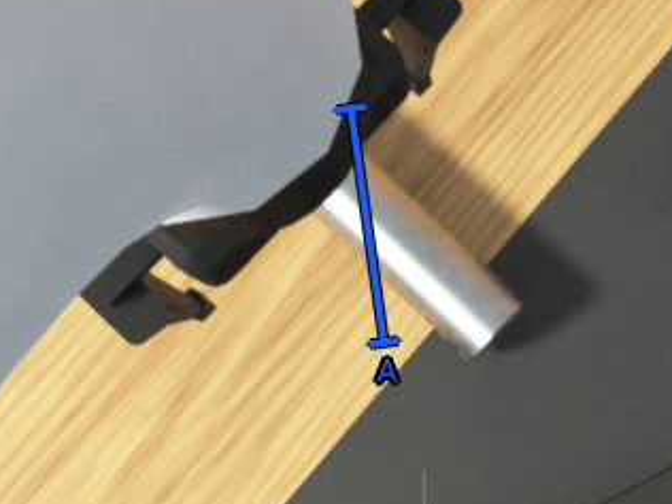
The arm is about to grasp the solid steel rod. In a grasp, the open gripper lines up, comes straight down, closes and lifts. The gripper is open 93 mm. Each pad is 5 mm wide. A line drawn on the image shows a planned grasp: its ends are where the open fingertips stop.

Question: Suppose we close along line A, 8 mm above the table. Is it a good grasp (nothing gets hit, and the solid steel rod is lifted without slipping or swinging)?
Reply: No.
